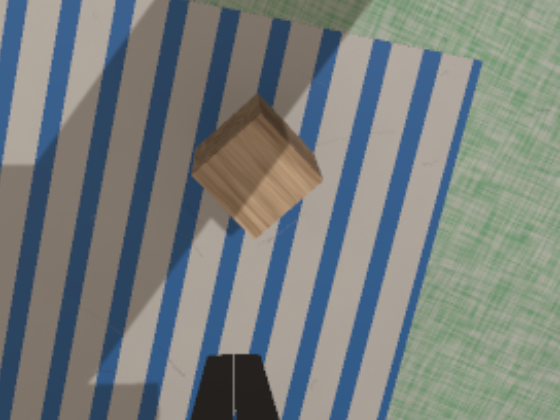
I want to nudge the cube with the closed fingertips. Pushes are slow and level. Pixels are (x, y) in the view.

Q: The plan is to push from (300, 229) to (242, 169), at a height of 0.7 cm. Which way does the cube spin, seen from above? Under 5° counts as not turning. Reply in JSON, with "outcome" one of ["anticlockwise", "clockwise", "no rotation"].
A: {"outcome": "clockwise"}
